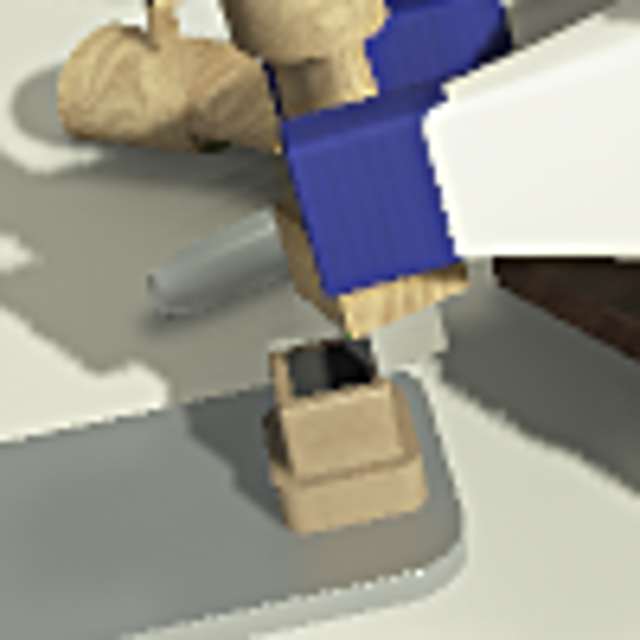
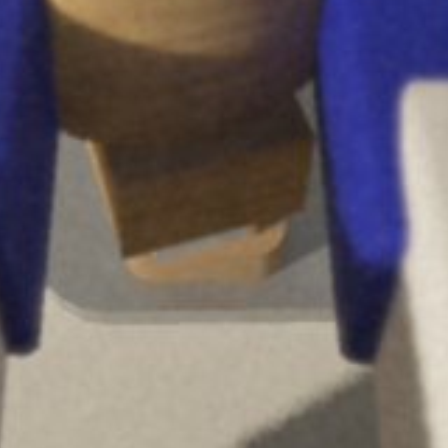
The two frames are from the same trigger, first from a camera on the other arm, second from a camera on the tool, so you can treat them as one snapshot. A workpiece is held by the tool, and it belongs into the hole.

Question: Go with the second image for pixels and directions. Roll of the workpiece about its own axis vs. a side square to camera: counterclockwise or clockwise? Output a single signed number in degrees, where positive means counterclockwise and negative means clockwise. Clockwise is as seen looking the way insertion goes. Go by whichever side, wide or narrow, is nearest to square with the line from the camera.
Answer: 18
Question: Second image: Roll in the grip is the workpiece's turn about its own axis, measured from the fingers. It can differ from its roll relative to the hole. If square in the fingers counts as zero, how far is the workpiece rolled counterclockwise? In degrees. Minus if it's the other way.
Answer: 18
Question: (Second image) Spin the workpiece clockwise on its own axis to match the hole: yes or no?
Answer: yes
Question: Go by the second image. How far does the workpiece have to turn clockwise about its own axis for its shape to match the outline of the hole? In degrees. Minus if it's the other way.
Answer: 18
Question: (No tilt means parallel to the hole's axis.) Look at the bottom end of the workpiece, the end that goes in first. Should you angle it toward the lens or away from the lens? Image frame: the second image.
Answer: away
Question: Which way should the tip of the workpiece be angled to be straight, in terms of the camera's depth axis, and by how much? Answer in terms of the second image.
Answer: Away from the camera, 4°
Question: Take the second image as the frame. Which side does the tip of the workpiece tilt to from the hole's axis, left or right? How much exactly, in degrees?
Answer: left, 6°
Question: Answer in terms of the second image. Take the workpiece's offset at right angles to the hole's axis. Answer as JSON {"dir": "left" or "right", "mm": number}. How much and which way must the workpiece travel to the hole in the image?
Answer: {"dir": "right", "mm": 1.7}
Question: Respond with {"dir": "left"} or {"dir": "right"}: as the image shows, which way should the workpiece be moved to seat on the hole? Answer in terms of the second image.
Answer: {"dir": "right"}
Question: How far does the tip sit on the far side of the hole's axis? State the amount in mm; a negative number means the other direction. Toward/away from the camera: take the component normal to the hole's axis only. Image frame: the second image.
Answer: -7.8
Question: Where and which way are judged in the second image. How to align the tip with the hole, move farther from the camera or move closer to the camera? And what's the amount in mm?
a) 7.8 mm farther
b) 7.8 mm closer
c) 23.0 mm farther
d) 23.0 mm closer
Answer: a
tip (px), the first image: (398, 350)
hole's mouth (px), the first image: (327, 369)
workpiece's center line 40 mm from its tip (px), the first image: (306, 17)
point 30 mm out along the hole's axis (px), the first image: (281, 130)
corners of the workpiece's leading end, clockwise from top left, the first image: (351, 351), (414, 322), (445, 348), (381, 378)
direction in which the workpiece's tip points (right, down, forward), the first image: [0.24, 0.90, 0.36]
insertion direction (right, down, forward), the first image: [0.15, 0.89, 0.44]
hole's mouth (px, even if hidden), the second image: (192, 137)
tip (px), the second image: (187, 210)
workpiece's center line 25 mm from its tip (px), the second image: (187, 36)
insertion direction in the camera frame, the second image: [0.15, 0.60, 0.78]
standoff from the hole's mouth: 0.8 mm
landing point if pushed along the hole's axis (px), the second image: (188, 214)
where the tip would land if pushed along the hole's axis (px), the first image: (399, 355)
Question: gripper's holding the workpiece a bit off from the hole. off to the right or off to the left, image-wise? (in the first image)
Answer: to the right
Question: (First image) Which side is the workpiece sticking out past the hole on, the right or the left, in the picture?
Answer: right
